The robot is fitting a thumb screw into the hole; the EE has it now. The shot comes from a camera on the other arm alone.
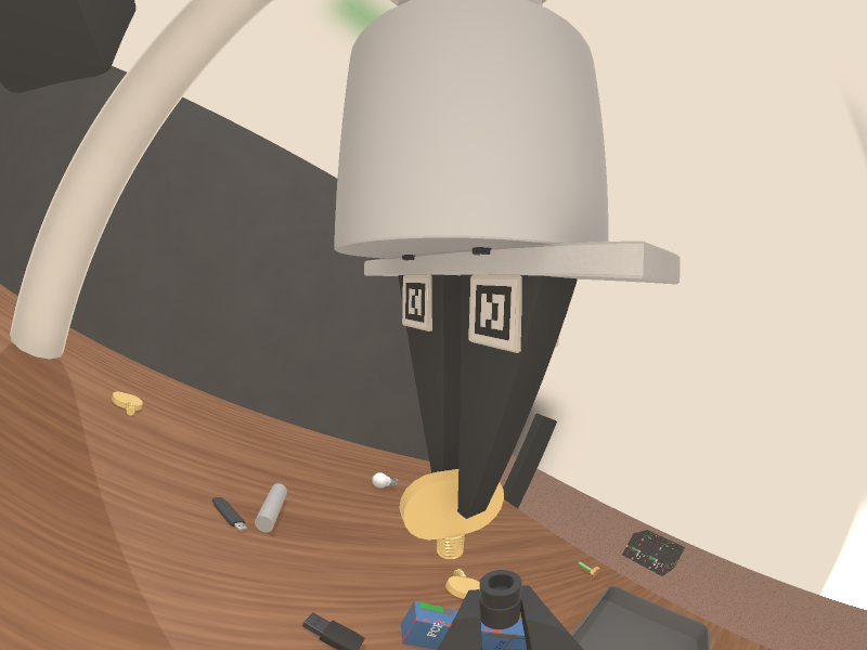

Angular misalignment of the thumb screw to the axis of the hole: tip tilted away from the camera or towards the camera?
away

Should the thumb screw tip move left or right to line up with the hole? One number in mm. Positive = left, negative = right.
-19.4

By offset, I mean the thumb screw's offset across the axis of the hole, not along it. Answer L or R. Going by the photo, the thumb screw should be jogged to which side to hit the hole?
R

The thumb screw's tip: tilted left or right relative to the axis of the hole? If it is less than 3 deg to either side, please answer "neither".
left

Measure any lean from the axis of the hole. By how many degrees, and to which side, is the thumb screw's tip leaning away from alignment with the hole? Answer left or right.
6 degrees, left

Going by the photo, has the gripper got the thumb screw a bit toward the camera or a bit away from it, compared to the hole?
A bit toward the camera, 9.0 mm.

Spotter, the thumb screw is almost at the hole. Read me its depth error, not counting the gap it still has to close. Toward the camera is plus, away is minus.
+9.0 mm

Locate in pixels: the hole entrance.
(500, 581)

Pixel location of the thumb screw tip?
(449, 551)

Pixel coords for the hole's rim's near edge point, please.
(501, 589)

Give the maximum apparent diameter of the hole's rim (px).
26

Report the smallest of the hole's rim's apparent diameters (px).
16

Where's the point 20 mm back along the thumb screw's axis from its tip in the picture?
(452, 510)

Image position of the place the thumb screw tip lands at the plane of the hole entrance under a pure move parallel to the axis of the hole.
(453, 597)
